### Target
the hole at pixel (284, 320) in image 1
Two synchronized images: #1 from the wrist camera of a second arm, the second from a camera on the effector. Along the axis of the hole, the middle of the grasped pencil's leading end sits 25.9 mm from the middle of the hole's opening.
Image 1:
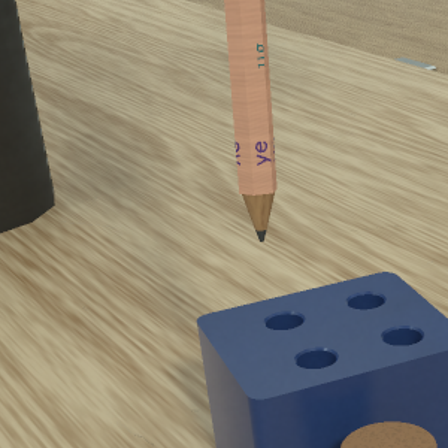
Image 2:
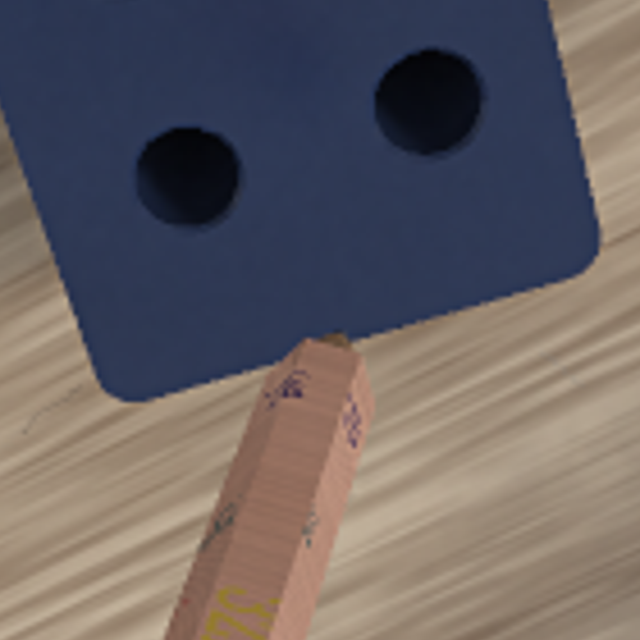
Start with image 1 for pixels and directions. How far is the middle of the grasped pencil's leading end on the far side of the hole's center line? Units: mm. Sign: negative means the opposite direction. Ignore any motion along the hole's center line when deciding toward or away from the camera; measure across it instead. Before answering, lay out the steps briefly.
Image 1: leading end at (261, 241), hole at (284, 320)
Image 2: leading end at (340, 335), hole at (186, 179)
Let g be the gap along the axis, d the offset away from image 1's camera, and s the offset to the right in image 1
s ≈ -3.1 mm
In image 1 it looks 17.7 mm out along the axis: 0.9 g + 0.45 d = 17.7
In image 2 it looks 12.4 mm across the axis (right is positive): -1.0 d - 0.03 s = 12.4
Solving: g = 25.8 mm, d = -12.3 mm
Answer: -12.3

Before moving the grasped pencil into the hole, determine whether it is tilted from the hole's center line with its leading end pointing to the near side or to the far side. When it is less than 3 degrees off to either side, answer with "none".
near side

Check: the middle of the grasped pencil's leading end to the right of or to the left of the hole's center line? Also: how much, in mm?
3.1 mm left

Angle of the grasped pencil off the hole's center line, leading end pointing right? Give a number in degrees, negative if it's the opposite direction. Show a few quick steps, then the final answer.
Leading end at (261, 241)
30 mm back along its center line: (251, 101)
If it were straight, that would be at (246, 106)
The difference has a component of 6.3 px right
At about 4.82 px/mm, that's 6.3 / 4.82 = 1.3 mm
Its tail end leans asin(1.3 / 30) = 2° that way, so its leading end points left
Answer: -2
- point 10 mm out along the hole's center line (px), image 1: (280, 282)
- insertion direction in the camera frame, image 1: [0.07, 0.87, 0.49]
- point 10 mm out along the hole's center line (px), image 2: (185, 224)
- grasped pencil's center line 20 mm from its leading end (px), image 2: (304, 438)
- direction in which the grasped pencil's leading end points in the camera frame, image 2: [0.23, -0.54, 0.81]
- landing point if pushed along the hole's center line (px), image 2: (328, 210)
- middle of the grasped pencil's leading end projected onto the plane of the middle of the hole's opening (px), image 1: (274, 345)

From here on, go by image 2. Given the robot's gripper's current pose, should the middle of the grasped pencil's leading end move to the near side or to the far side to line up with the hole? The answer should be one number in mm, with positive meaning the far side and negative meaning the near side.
-3.6

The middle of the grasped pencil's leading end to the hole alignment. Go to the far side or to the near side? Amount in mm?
3.6 mm to the near side

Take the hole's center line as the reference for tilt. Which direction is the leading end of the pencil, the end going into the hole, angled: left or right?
right

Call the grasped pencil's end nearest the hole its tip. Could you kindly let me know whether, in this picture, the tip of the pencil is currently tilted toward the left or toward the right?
The tip is tilted toward the right.
